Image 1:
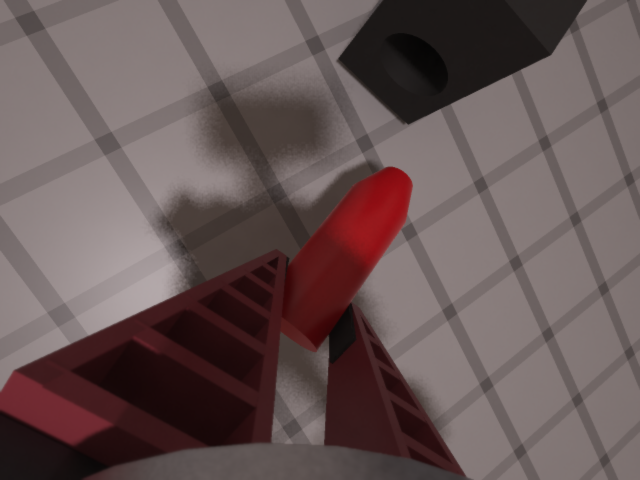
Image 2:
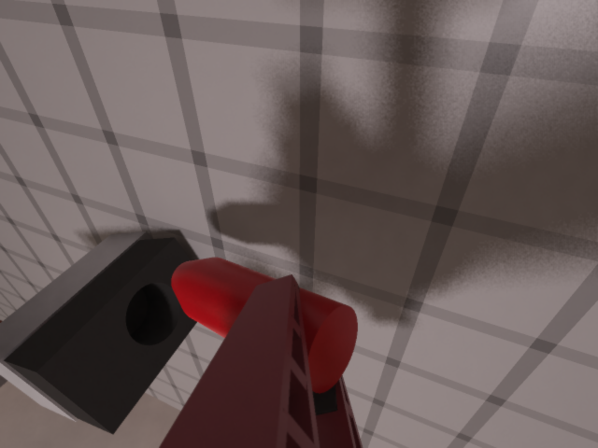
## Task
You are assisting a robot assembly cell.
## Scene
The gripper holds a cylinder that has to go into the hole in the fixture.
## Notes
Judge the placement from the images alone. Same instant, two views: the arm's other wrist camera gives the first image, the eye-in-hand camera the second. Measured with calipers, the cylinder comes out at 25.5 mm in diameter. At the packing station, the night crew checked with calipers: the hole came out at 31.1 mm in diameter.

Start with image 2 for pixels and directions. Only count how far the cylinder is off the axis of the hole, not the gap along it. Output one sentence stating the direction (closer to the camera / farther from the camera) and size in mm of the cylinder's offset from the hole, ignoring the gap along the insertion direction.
The cylinder is 15.8 mm closer to the camera.

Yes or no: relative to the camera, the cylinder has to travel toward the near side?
No

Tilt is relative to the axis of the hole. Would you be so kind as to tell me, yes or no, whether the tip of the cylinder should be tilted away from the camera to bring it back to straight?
No

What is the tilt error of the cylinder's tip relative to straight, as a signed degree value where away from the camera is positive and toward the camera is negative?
+3.8°

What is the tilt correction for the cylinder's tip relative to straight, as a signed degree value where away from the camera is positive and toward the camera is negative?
-3.8°

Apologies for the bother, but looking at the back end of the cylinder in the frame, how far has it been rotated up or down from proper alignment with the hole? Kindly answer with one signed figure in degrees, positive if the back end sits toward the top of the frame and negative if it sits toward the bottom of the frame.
-15.1°

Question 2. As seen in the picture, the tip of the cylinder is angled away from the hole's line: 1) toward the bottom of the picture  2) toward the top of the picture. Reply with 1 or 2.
2

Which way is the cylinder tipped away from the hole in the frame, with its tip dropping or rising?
rising

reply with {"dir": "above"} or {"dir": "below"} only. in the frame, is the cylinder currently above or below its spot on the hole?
{"dir": "above"}

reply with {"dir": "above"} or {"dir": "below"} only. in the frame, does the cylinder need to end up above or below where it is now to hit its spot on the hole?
{"dir": "below"}
